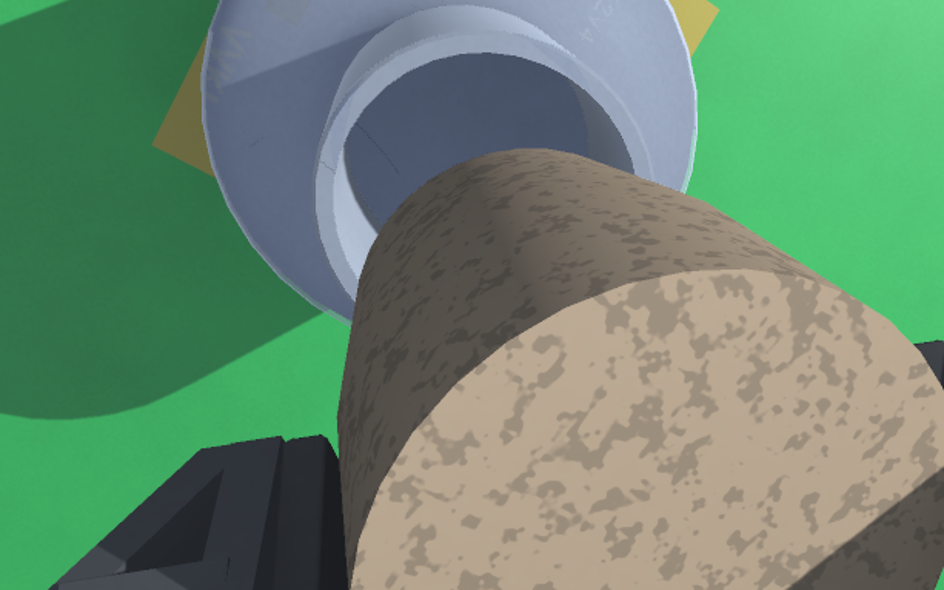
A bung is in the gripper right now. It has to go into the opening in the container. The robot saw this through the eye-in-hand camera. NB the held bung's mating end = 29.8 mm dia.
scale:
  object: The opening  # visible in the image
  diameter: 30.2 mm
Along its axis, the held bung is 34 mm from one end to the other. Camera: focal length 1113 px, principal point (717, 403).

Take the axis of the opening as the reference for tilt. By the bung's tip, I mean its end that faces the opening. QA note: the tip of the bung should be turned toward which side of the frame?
Right

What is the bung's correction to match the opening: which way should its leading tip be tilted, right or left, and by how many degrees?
Right, 7 degrees

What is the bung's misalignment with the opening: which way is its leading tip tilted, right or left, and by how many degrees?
Left, 7 degrees

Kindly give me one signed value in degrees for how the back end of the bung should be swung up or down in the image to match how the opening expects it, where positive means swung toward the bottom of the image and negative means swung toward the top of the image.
-5°
